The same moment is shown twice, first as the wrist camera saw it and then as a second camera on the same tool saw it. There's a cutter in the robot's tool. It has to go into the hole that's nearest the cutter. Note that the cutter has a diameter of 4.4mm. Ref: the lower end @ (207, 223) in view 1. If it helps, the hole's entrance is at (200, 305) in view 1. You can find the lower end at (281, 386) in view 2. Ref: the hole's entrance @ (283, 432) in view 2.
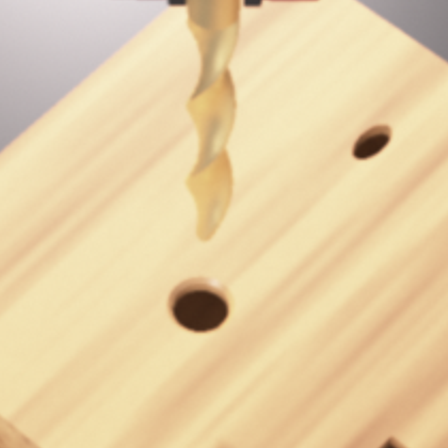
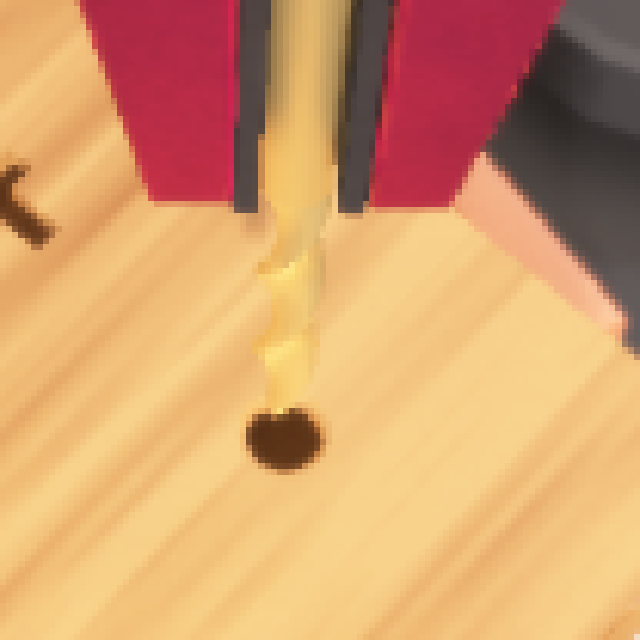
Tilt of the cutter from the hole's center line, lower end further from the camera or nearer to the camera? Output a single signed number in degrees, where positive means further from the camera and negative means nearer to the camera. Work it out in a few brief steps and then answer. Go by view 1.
If it were straight, the cutter would be seen about 34° from end-on
It's seen about 36° from end-on
Its upper end leans 36 - 34 = 2° further from the camera, so its lower end points nearer to the camera
=> -2

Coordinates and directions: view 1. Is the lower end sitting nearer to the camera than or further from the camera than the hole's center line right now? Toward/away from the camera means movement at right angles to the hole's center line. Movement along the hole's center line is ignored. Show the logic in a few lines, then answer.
View 1: lower end at (207, 223), hole at (200, 305)
View 2: lower end at (281, 386), hole at (283, 432)
Let g be the gap along the axis, d the offset away from view 1's camera, and s the offset to the right in view 1
s ≈ 0.5 mm
In view 1 it looks 7.6 mm out along the axis: 0.52 g + 0.85 d = 7.6
In view 2 it looks 3.0 mm out along the axis: 0.42 g - 0.91 d - 0.06 s = 3.0
Solving: g = 11.4 mm, d = 1.9 mm
=> further
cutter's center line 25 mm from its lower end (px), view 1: (212, 46)
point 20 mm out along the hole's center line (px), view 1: (202, 186)
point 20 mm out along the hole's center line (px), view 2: (294, 300)
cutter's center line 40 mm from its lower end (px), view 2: (304, 80)
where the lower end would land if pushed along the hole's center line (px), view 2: (276, 457)
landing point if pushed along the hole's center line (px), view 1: (206, 288)

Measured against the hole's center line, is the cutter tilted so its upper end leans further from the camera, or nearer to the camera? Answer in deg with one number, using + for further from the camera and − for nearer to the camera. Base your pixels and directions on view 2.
-2

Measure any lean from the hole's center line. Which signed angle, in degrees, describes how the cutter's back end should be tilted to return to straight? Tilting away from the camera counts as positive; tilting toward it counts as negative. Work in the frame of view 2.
+2°

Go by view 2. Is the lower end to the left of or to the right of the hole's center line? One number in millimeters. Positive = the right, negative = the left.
-0.4

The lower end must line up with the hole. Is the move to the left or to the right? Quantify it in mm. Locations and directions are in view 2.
right, 0.4 mm
